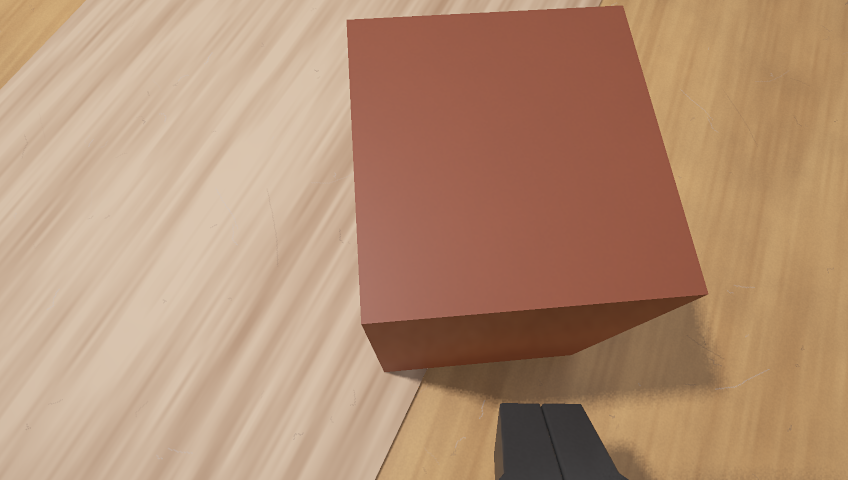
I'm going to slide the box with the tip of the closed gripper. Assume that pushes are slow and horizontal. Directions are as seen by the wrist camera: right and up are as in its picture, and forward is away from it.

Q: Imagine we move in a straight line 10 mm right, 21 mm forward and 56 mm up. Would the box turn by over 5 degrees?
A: Yes

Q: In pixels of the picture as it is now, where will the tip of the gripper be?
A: (555, 203)

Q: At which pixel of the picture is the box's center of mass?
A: (482, 221)
